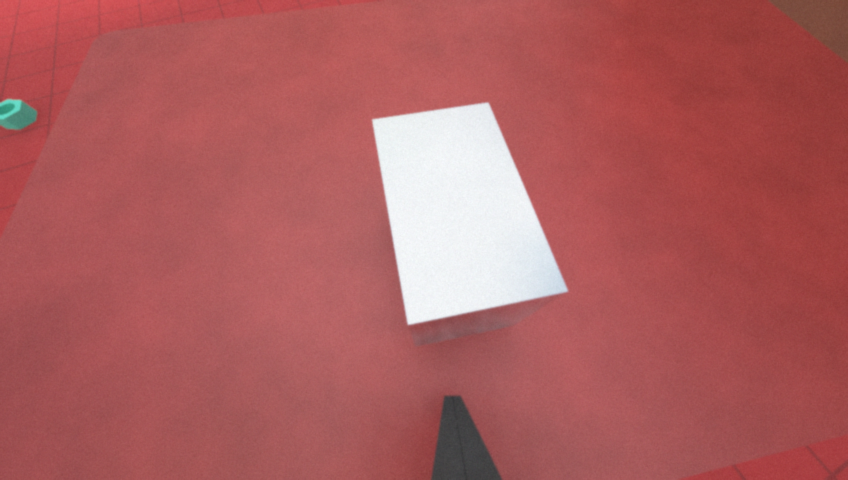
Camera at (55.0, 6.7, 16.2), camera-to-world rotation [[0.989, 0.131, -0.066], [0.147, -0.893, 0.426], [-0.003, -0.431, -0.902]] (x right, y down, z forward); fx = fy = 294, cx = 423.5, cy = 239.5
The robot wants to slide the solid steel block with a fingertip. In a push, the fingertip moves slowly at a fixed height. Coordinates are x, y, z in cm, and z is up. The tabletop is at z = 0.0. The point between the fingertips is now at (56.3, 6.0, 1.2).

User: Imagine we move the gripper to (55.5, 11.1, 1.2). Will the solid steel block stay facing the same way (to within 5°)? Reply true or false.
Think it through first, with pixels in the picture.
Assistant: The push goes from (452, 401) to (448, 289).
In the picture, it goes mostly up.
The center of mass is at (449, 232). Projected to the push's height, it's at (446, 250).
The push's line passes through the center of mass.
Pushing up, through the center of mass, slides it with almost no turn.
Answer: true

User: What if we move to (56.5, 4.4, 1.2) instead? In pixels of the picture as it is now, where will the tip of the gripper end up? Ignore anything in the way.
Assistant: (452, 445)

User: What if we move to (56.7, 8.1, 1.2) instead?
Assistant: (466, 353)

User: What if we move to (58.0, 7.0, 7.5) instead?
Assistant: (538, 384)

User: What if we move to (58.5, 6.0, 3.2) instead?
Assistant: (513, 414)
